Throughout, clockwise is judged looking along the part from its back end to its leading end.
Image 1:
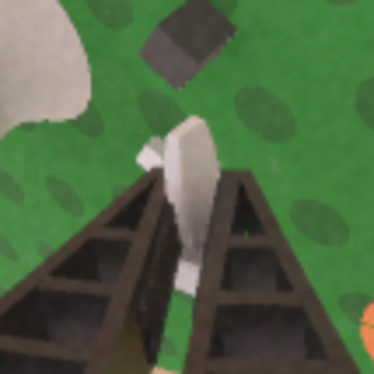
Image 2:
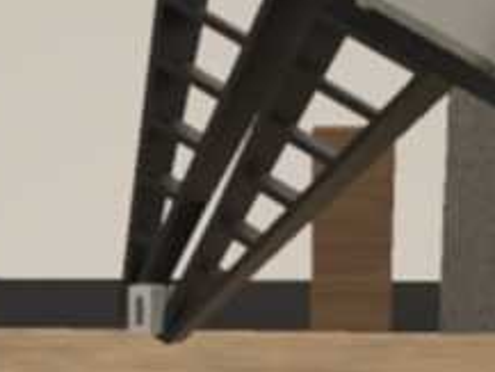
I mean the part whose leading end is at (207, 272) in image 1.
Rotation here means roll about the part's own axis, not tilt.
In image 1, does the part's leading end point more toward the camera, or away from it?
away
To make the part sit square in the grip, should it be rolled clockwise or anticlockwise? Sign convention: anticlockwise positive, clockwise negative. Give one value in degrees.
+28
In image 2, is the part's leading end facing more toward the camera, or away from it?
toward
